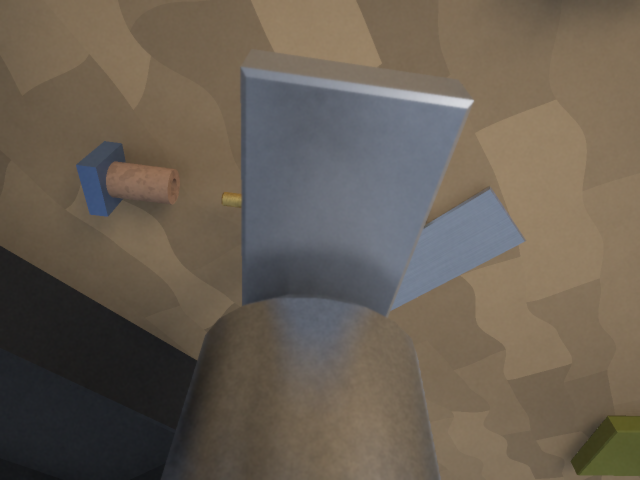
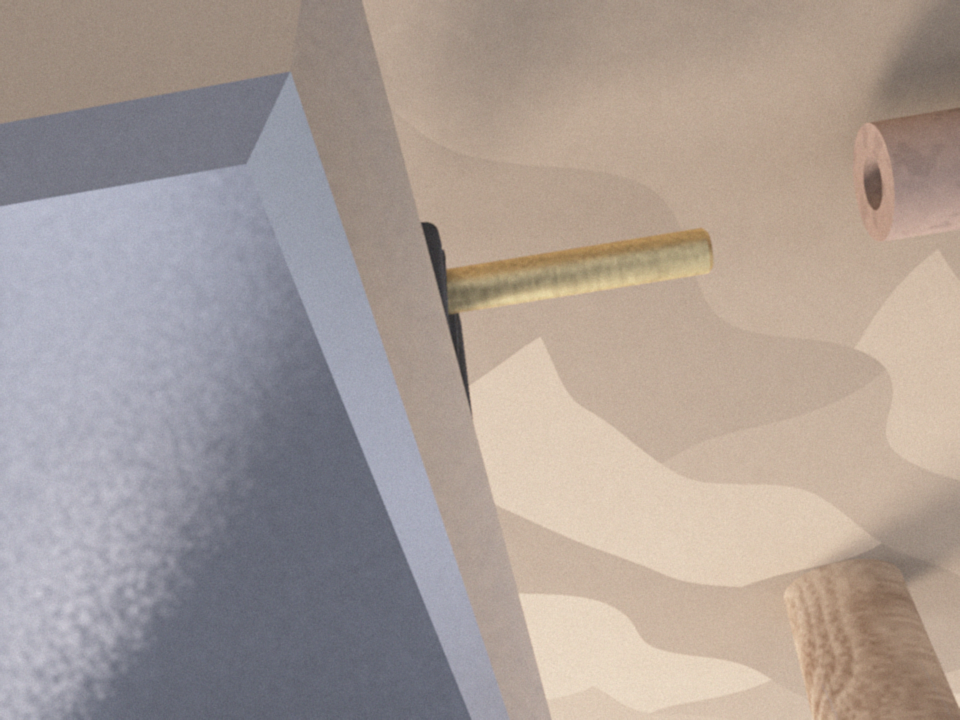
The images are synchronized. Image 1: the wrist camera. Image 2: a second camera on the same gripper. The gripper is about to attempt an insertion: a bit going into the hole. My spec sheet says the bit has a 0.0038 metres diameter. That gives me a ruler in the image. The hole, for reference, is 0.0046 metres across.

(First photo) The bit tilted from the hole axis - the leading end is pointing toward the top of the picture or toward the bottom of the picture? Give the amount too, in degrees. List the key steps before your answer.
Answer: Leading end at (222, 198)
10 mm back along its center line: (259, 203)
If it were straight, that would be at (259, 203)
The difference has a component of 0.0 px toward the bottom of the picture
At about 3.69 px/mm, that's 0.0 / 3.69 = 0.0 mm
Its back end leans asin(0.0 / 10) = 0° that way
Answer: 0°
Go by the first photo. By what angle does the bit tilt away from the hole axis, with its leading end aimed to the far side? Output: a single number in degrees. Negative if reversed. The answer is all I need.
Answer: 0
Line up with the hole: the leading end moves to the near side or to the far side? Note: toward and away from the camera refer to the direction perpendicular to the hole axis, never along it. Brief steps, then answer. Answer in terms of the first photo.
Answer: The first photo: leading end at (222, 198), hole at (174, 186)
The second photo: leading end at (709, 249), hole at (872, 182)
Let g be the gap along the axis, d the offset away from the first photo's camera, and s the offset downward in the first photo
s ≈ 1.6 mm
In the first photo it looks 12.4 mm out along the axis: 0.95 g + 0.31 d = 12.4
In the second photo it looks 3.2 mm across the axis (down is positive): -0.97 d - 0.25 s = 3.2
Solving: g = 14.3 mm, d = -3.7 mm
Answer: far side
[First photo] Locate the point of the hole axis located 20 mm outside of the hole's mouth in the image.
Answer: (246, 195)
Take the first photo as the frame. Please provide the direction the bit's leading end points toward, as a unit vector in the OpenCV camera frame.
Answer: [-0.99, -0.12, -0.06]
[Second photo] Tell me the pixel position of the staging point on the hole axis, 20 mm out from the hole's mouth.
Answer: (632, 222)
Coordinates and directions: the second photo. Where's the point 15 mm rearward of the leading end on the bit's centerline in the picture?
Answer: (529, 278)
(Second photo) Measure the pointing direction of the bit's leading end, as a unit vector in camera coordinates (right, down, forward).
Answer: [0.99, -0.15, -0.08]
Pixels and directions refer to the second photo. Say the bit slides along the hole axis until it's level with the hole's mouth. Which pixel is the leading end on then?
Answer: (887, 221)
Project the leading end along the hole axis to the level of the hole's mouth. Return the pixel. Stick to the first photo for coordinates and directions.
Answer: (168, 192)
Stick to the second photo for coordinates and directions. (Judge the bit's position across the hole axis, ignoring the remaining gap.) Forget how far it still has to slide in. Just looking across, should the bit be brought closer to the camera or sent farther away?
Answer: farther away
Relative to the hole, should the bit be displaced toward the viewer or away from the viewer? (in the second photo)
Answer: Away from the viewer
